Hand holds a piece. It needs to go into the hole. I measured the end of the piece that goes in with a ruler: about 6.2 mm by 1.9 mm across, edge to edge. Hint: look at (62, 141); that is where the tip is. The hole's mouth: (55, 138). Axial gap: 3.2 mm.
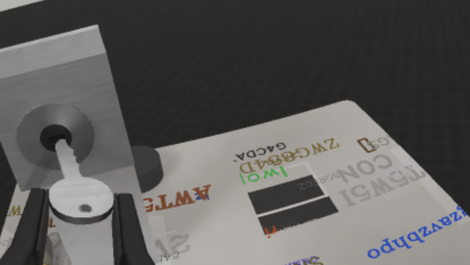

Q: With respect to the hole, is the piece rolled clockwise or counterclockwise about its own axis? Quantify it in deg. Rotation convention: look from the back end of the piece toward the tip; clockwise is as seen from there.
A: Clockwise, 18°
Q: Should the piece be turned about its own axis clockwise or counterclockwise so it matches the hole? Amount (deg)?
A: Counterclockwise, 18°
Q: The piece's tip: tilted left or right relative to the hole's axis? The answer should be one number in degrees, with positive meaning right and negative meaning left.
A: -8
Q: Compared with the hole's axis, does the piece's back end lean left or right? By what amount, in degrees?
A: Right, 8°
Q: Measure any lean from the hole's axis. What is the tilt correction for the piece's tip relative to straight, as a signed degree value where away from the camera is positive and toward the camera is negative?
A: +3°
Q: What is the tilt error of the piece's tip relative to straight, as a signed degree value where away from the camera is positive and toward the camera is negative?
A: -3°
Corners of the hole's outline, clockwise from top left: (46, 137), (63, 133), (65, 138), (48, 142)
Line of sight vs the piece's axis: 35°
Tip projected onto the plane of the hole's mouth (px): (62, 137)
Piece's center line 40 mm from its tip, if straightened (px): (65, 208)
